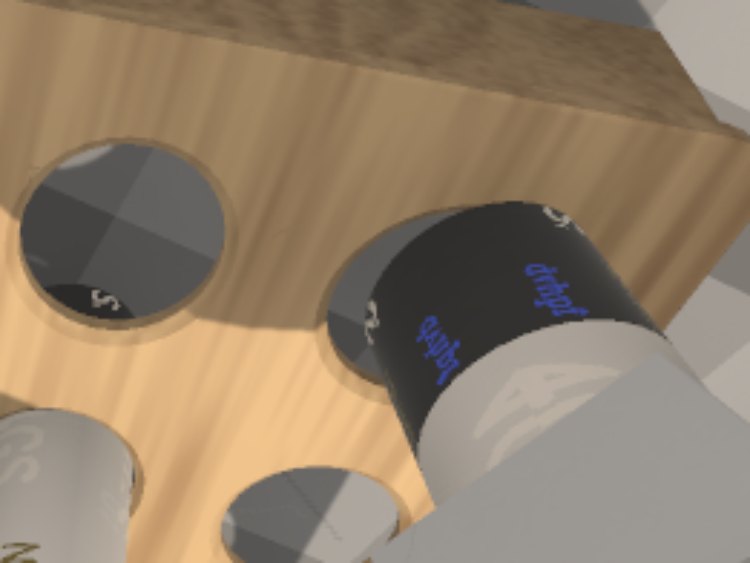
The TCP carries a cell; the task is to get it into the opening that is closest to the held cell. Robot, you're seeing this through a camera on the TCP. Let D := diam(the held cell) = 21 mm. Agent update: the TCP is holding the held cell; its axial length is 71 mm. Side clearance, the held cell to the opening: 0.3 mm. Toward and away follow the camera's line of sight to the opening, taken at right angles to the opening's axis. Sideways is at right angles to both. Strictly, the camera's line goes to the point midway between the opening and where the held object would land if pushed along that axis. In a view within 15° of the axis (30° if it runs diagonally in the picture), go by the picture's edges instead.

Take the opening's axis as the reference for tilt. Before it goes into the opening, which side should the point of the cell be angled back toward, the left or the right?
It should be angled back toward the right.

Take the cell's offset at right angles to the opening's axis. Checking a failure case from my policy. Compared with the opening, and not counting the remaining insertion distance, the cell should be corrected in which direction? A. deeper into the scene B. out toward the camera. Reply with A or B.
A

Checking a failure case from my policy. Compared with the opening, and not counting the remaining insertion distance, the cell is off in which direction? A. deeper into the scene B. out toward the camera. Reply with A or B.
B

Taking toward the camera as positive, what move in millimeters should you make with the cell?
-1 mm

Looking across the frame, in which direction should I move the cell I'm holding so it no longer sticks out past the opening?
To the left.

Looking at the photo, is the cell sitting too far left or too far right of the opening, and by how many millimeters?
Too far right, 3 mm
